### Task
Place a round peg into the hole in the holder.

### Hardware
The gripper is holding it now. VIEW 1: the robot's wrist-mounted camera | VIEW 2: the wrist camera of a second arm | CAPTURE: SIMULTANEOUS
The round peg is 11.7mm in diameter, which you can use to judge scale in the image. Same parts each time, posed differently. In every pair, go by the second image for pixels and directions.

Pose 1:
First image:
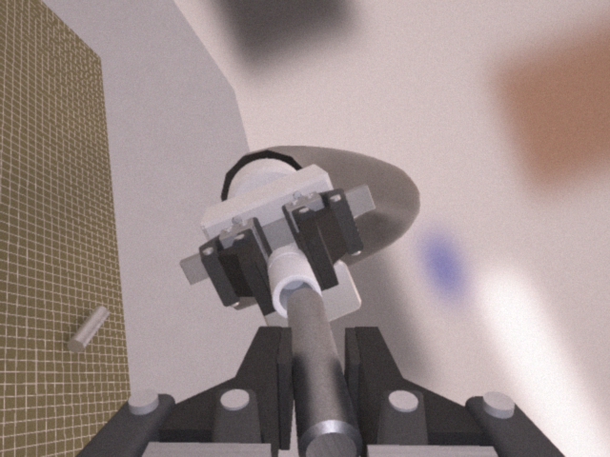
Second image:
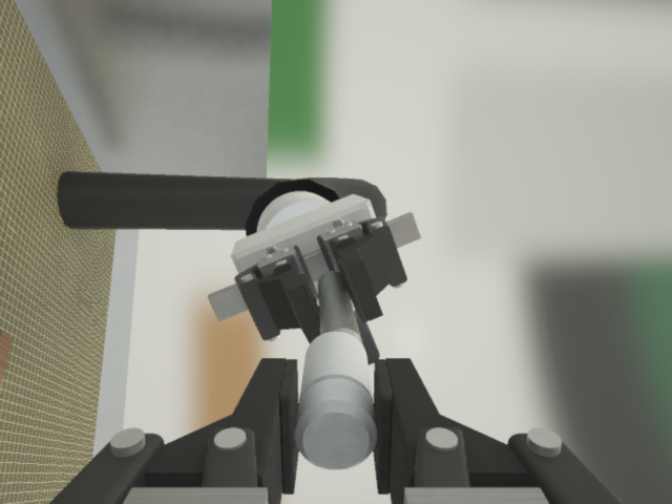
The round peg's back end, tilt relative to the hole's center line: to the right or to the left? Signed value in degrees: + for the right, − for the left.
-3
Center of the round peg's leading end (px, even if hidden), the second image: [342, 349]
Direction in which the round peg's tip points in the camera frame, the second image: [0.06, 0.23, -0.97]

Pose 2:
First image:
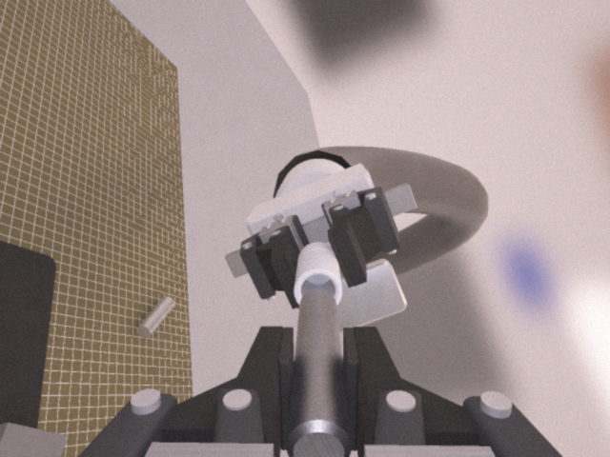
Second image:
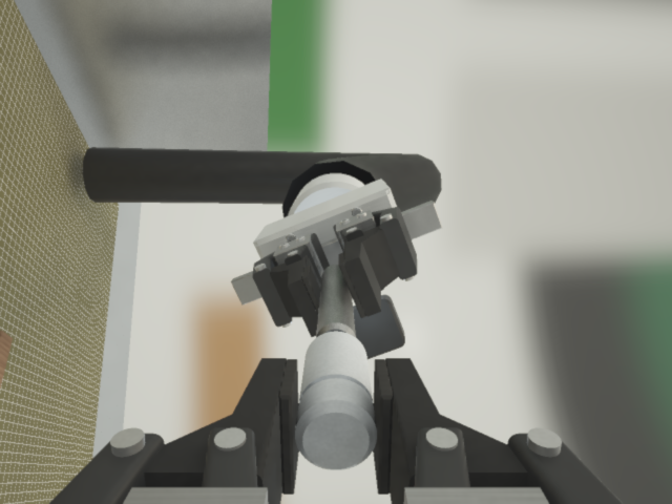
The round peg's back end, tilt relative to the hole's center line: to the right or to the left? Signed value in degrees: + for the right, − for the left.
0
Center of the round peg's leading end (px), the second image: [336, 343]
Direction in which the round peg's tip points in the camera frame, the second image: [0.00, 0.26, -0.97]
